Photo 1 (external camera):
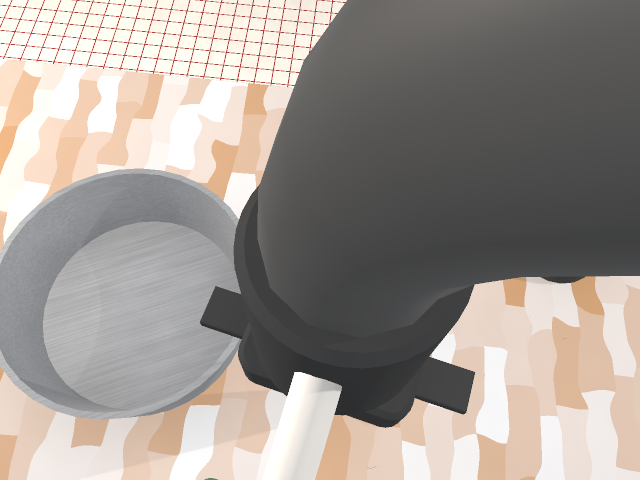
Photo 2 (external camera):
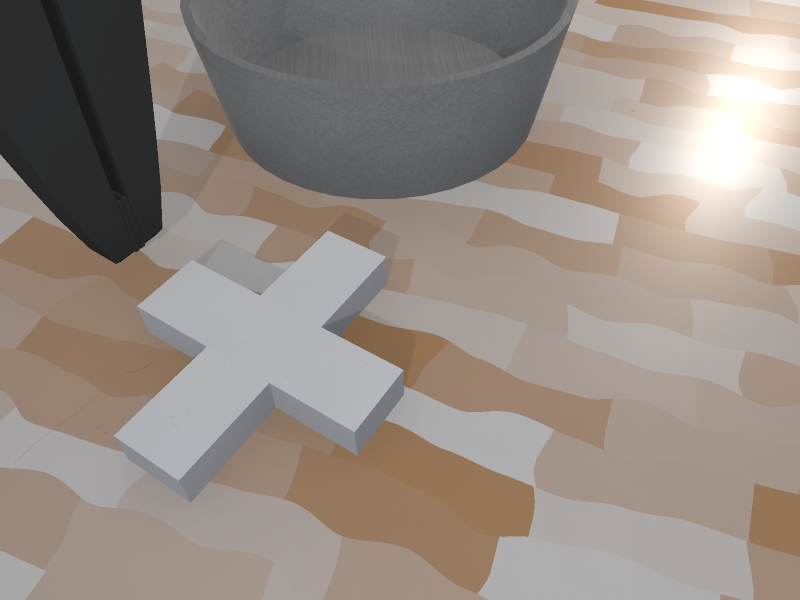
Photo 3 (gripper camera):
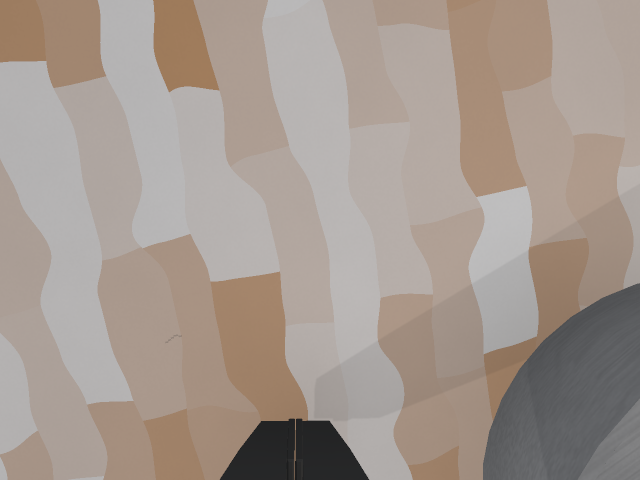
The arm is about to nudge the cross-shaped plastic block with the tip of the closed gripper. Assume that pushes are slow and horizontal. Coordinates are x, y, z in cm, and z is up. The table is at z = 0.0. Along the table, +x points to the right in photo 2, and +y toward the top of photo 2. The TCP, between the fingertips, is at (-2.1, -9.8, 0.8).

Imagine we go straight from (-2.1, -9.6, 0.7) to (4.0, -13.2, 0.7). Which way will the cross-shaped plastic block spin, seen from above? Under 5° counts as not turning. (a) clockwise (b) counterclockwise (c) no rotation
a
